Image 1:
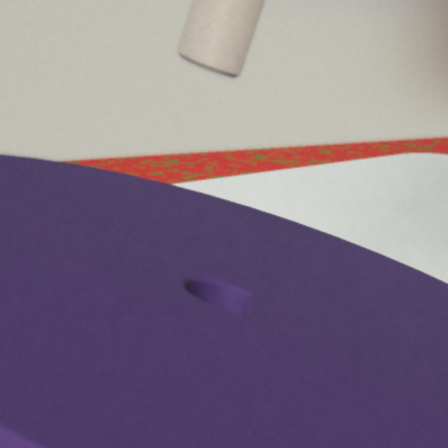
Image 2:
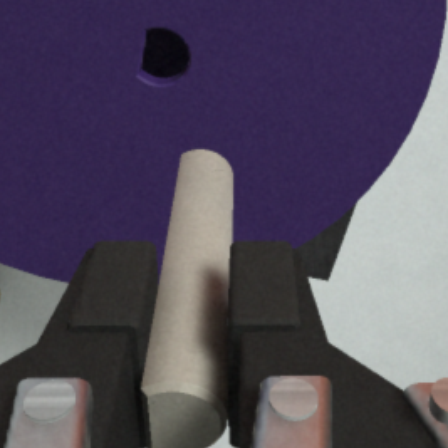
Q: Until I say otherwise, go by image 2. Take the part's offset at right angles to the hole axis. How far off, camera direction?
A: 9.4 mm too far from the camera.
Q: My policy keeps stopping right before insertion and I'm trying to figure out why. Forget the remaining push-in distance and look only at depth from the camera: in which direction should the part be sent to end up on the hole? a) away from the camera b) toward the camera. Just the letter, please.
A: b
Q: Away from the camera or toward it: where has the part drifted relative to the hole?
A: Away from it
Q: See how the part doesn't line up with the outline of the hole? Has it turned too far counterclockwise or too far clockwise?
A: counterclockwise
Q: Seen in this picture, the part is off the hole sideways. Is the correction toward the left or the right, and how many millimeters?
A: Toward the left, 12.9 mm
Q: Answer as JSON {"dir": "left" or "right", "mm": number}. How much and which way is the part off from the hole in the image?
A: {"dir": "right", "mm": 12.9}
